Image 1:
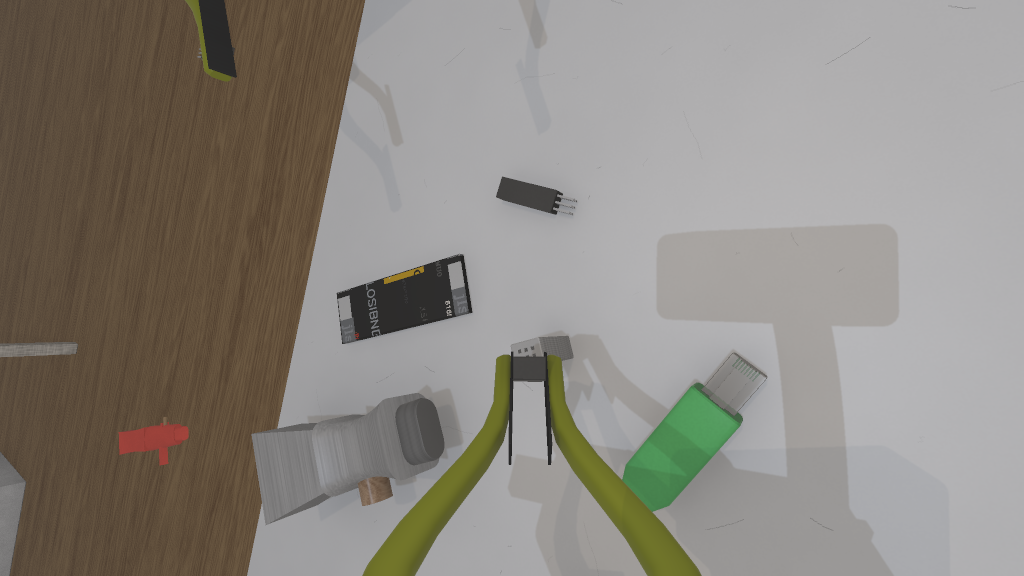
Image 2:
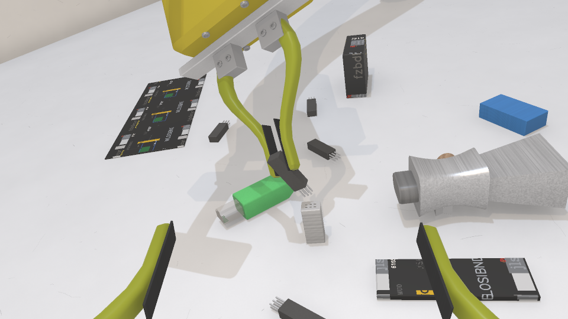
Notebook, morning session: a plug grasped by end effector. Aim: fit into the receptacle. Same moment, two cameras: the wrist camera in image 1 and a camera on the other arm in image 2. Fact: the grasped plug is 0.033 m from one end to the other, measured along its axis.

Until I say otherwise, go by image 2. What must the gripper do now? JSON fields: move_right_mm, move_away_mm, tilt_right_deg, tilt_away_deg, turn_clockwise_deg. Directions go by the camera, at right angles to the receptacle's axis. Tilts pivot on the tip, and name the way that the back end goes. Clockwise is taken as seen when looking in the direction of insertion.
{"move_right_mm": 0.0, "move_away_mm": -6.3, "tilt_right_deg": 29, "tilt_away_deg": -3, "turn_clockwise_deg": -13}
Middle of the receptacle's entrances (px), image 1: [526, 353]
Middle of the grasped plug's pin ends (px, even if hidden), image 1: [527, 372]
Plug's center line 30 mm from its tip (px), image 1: [529, 368]
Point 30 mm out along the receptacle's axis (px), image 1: [477, 359]
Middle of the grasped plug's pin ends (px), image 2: [308, 193]
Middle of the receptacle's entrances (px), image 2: [310, 205]
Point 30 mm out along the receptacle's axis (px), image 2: [303, 162]
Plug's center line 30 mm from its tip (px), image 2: [277, 159]
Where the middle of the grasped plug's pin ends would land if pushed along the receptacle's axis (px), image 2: [309, 199]
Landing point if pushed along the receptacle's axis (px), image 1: [532, 371]
